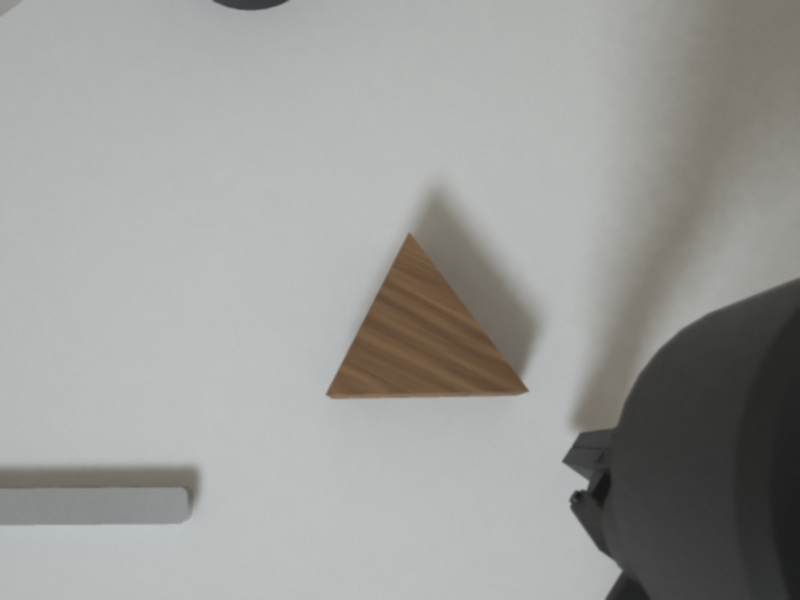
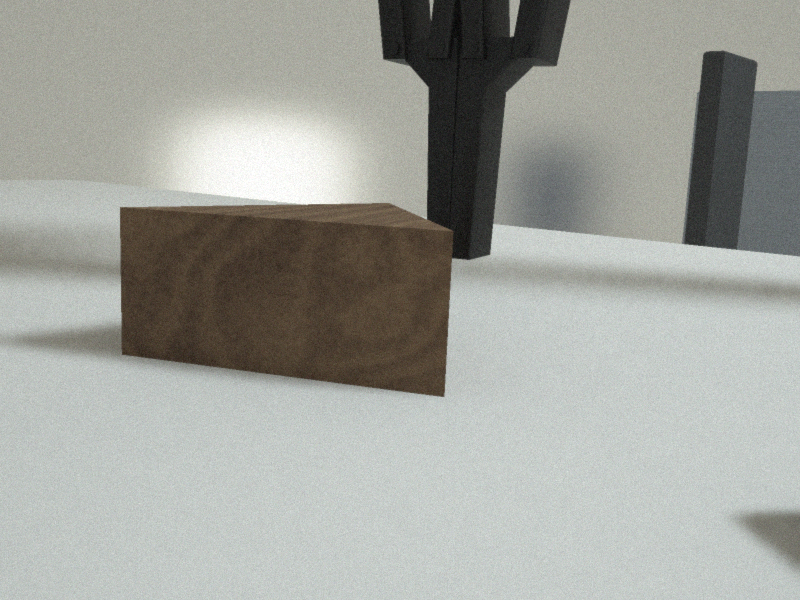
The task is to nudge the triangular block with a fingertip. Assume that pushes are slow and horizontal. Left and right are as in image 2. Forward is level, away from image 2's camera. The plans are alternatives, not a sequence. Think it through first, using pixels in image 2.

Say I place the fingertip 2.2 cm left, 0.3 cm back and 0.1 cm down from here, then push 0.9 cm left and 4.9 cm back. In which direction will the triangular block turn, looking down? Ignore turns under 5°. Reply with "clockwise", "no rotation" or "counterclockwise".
Center of mass: (320, 282)
Path: (386, 254) to (347, 276)
Looking along the push, its line passes 0.1 cm left of the center of mass.
The fingertip meets that side 55° from head-on, so it slides along it, and the force ends up left of the center of mass.
That turns it clockwise.
Answer: clockwise

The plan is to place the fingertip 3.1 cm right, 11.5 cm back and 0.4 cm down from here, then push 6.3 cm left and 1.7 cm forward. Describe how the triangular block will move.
Center of mass: (320, 282)
Path: (675, 359) to (332, 325)
Looking along the push, its line passes 2.2 cm left of the center of mass.
Pushing on the left turns it clockwise.
Answer: It slides, and turns clockwise by about 30° (seen from above).

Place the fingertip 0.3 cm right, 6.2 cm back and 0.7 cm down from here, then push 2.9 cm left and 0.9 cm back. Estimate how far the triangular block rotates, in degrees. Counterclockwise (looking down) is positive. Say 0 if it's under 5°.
Center of mass: (320, 282)
Path: (486, 315) to (364, 317)
The line of the push goes through the center of mass.
That leaves almost no lever to turn it.
Answer: 0

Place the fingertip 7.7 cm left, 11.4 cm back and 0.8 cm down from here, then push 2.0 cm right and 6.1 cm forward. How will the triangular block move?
Center of mass: (320, 282)
Path: (74, 354) to (244, 300)
Looking along the push, its line passes 2.6 cm left of the center of mass.
Pushing on the left turns it clockwise.
Answer: It slides, and turns clockwise by about 55° (seen from above).

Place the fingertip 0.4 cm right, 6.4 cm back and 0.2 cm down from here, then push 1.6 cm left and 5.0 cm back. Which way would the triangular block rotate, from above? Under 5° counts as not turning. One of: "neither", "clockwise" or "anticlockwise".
Center of mass: (320, 282)
Path: (493, 297) to (433, 341)
Looking along the push, its line passes 3.5 cm left of the center of mass.
Pushing on the left turns it clockwise.
Answer: clockwise
